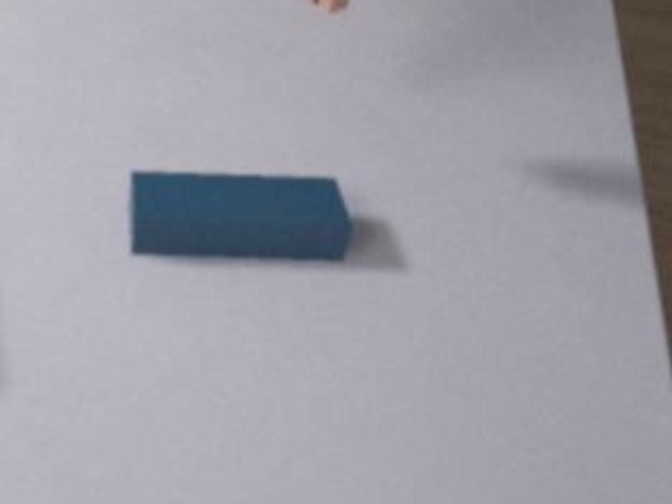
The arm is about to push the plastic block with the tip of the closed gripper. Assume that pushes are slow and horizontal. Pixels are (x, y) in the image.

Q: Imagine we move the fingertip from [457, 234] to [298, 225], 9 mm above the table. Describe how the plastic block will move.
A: It slides along with almost no turn.
